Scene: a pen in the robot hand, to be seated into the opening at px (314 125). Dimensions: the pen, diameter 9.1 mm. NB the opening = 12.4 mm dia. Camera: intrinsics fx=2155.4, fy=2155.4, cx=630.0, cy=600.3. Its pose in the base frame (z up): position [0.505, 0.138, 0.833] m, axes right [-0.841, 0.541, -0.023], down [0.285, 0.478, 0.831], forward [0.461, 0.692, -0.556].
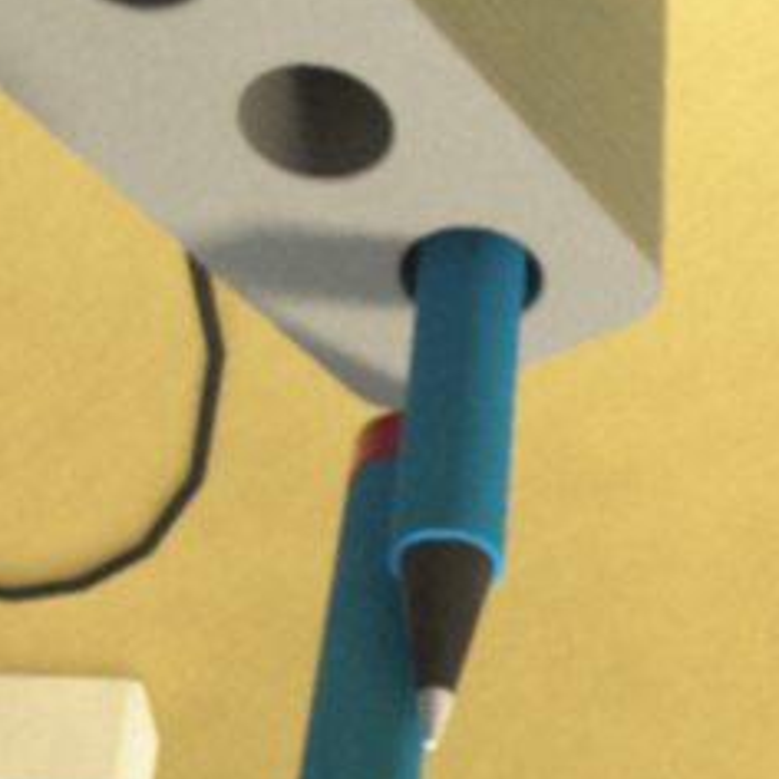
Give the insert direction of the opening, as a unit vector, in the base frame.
[0.00, 0.00, -1.00]
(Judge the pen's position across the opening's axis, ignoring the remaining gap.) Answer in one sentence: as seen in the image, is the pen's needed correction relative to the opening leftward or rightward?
Its needed correction is leftward.
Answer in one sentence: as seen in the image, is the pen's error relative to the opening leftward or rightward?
Its error is rightward.
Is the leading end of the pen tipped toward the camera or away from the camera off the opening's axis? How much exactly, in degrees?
Away, 21°
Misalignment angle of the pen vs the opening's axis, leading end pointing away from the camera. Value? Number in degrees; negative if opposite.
21
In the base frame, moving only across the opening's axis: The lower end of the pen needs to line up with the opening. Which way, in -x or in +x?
-x
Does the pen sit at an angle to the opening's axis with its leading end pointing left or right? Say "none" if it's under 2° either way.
none
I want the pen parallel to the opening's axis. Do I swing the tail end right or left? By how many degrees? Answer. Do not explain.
Right, 1°
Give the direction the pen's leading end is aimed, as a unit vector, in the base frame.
[0.23, 0.28, -0.93]
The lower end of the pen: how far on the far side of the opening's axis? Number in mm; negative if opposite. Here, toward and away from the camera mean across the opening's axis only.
34.3
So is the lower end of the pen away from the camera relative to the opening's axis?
Yes
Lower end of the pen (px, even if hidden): [402, 448]
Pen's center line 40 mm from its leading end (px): [368, 715]
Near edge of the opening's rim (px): [319, 67]
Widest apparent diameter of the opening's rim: 158 px
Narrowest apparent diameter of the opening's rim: 112 px
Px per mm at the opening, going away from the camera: 9.1
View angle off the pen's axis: 31°
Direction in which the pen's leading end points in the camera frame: [-0.02, -0.57, 0.82]
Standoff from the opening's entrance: 4.6 mm
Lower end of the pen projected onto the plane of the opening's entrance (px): [406, 409]
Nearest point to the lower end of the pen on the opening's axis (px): [308, 166]
